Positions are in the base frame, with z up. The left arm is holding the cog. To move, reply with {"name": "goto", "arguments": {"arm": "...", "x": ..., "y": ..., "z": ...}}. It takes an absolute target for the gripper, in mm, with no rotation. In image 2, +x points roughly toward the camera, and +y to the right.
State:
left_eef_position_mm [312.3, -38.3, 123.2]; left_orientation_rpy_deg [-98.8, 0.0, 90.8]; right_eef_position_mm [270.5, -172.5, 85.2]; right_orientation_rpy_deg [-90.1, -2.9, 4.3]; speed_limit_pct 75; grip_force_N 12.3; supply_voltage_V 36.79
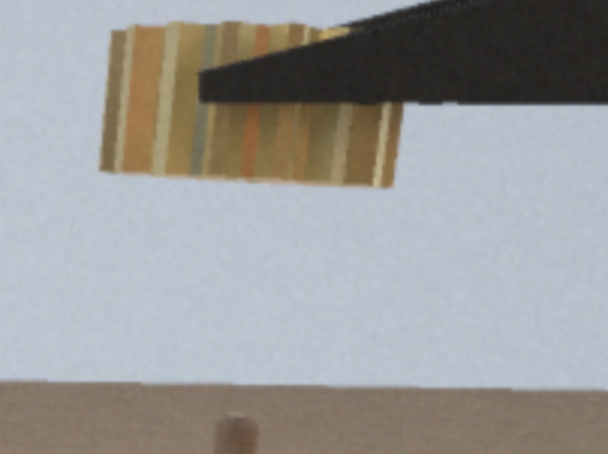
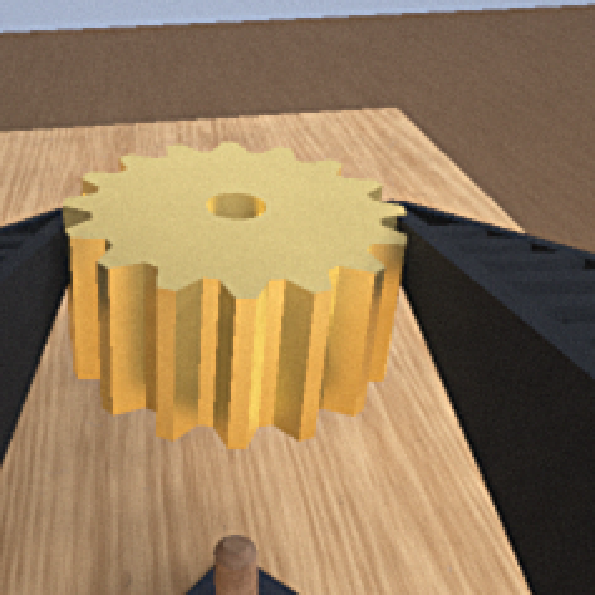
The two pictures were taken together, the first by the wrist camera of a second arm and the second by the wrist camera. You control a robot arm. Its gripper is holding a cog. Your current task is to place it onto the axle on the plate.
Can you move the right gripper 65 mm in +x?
{"name": "goto", "arguments": {"arm": "right", "x": 335.5, "y": -172.5, "z": 85.2}}
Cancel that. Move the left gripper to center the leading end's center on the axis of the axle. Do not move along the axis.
{"name": "goto", "arguments": {"arm": "left", "x": 315.7, "y": -38.1, "z": 123.2}}
